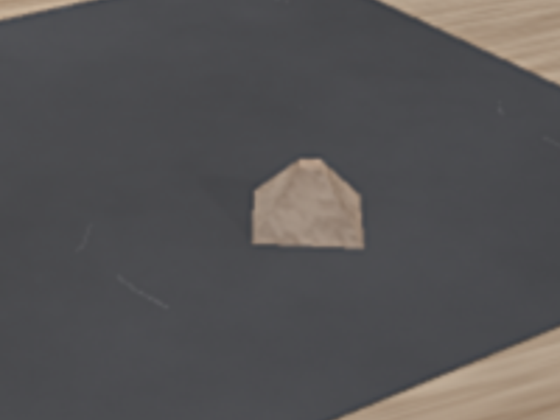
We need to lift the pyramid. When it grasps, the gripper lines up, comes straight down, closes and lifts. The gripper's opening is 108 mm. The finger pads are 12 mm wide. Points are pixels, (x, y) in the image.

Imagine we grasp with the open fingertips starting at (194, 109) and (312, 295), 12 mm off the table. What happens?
The fingers miss it, and close on air.
